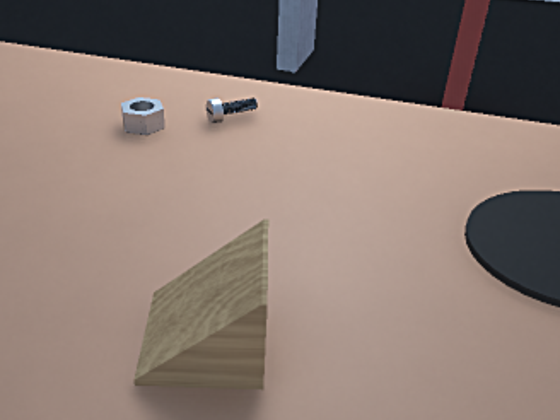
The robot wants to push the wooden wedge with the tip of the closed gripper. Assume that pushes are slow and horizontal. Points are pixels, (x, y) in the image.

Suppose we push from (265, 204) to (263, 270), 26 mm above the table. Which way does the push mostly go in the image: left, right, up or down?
down

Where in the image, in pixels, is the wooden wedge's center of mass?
(221, 314)

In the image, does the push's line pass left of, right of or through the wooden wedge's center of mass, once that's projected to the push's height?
Right of it

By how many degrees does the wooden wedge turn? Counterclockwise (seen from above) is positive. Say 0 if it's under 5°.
-18
